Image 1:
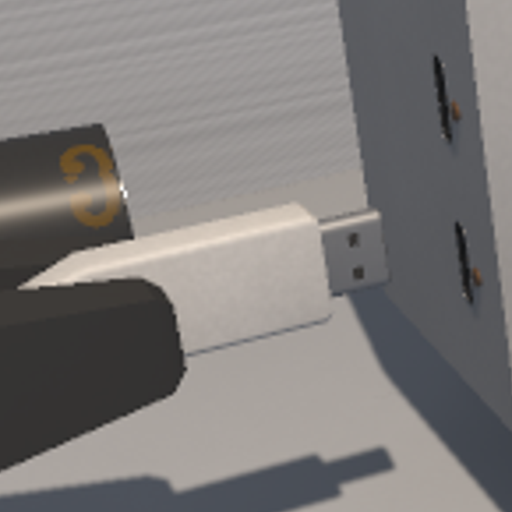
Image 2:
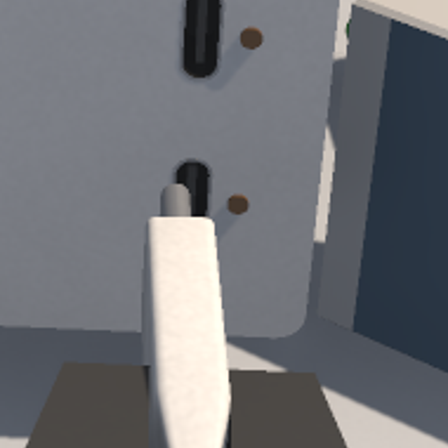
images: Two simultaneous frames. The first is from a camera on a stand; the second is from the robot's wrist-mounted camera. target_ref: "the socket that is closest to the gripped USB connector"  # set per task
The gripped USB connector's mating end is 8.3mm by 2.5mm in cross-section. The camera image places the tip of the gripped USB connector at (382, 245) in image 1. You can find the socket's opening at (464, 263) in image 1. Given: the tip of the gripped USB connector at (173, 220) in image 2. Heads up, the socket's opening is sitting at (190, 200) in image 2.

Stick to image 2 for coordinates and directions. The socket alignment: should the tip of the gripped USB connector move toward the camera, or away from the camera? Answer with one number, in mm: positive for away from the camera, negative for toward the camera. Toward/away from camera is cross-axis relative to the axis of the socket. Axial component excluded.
3.3
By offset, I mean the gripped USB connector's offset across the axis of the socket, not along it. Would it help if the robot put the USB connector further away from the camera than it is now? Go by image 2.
Yes
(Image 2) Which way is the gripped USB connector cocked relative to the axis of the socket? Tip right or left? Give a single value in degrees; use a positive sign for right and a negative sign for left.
-3.0
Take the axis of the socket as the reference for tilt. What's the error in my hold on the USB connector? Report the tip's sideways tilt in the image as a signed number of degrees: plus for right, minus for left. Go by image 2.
-3.0°
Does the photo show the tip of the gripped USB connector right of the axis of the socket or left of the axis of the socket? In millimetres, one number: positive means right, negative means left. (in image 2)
-1.5
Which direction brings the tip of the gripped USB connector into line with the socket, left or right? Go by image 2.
Right
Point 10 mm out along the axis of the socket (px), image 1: (371, 284)
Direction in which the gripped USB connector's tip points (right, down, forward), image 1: [0.87, -0.27, 0.41]
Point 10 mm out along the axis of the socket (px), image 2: (190, 266)
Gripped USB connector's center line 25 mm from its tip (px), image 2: (186, 405)
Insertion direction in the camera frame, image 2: [0.00, -0.61, 0.80]
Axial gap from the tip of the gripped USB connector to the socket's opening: 7.8 mm
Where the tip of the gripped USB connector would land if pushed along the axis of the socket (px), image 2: (174, 171)
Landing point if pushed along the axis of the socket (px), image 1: (455, 229)
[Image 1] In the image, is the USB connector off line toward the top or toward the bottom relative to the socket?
Toward the top
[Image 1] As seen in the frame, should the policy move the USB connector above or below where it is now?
Below
